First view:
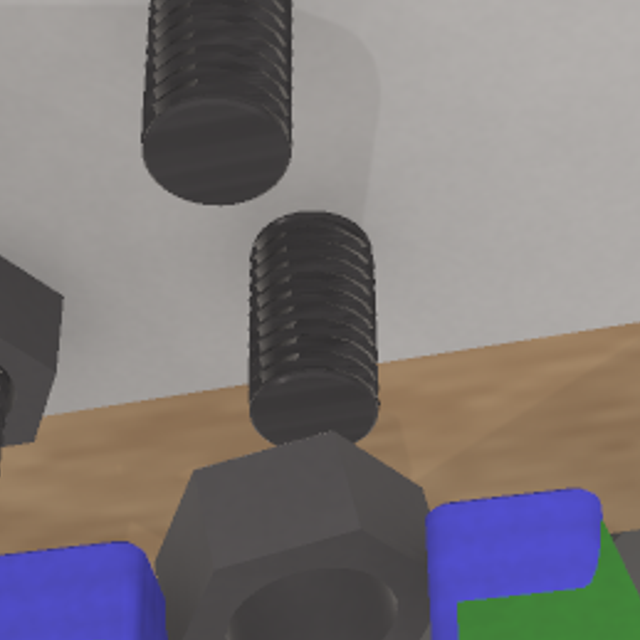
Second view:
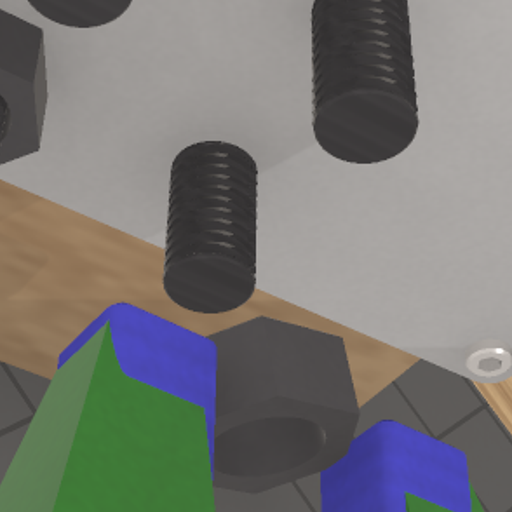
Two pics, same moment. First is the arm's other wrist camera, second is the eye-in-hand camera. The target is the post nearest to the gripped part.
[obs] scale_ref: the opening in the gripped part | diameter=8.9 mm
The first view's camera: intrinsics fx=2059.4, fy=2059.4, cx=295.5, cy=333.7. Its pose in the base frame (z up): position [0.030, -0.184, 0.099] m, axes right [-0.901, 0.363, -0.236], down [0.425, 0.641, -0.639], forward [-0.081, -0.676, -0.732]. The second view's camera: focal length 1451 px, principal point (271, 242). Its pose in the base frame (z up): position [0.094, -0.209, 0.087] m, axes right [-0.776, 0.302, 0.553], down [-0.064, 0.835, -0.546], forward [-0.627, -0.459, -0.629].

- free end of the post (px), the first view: (313, 416)
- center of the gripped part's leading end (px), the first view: (287, 521)
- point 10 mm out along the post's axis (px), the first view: (315, 554)
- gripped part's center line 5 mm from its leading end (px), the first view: (305, 595)
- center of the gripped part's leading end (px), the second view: (251, 367)
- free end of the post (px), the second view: (208, 286)
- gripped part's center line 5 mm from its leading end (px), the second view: (261, 425)
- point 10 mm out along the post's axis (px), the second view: (204, 384)
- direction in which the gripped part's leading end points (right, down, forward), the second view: [-0.16, -0.80, 0.57]
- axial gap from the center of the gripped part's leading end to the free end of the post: 12.5 mm
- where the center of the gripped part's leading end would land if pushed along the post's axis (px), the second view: (253, 242)
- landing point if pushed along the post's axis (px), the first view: (287, 343)
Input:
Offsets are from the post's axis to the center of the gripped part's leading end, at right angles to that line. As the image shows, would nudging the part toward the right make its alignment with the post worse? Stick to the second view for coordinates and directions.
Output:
Yes
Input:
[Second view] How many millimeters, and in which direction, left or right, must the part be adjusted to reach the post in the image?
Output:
3.6 mm, left
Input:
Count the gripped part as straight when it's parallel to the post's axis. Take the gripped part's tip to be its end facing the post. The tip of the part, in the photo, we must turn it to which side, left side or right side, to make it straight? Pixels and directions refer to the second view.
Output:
right
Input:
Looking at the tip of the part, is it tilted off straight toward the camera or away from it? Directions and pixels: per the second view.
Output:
Toward
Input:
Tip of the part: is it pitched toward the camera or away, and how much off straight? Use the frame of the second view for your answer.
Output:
Toward, 5°
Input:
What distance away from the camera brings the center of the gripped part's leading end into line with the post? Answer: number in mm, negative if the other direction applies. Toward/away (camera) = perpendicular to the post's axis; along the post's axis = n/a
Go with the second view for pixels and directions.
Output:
5.8
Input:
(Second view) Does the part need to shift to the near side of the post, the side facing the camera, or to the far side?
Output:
far
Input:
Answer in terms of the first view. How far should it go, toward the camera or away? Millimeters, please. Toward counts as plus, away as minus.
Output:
-6.7 mm
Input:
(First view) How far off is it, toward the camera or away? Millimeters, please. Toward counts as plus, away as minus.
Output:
+6.7 mm
